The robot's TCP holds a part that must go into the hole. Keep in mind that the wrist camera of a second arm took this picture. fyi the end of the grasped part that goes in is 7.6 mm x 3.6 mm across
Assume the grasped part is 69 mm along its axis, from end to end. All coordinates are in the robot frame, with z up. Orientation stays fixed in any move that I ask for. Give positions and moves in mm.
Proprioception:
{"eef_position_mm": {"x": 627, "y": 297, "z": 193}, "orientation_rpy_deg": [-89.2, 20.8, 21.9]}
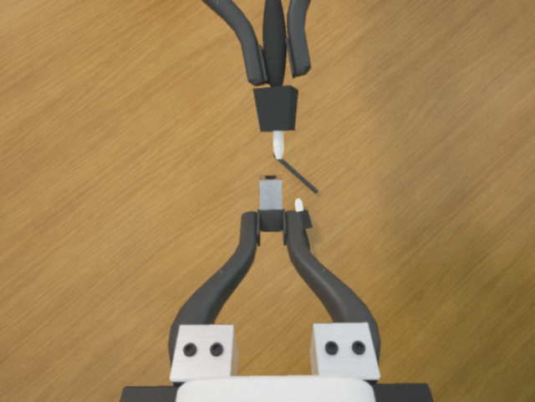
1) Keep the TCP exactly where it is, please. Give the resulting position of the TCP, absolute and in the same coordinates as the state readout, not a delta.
{"x": 627, "y": 297, "z": 193}
